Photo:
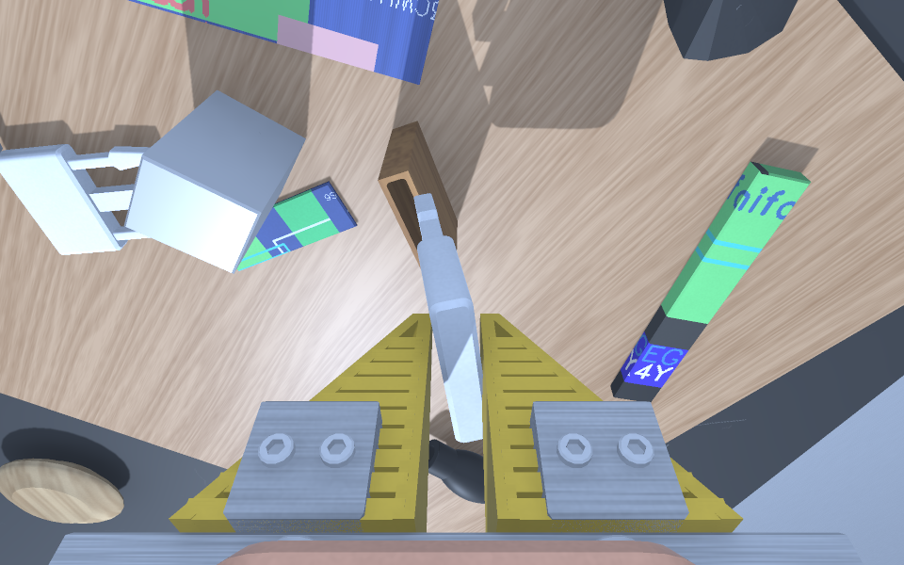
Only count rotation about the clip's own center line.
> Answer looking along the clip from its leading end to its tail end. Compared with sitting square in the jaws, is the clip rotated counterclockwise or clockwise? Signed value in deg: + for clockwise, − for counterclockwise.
7

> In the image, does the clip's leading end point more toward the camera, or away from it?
Away
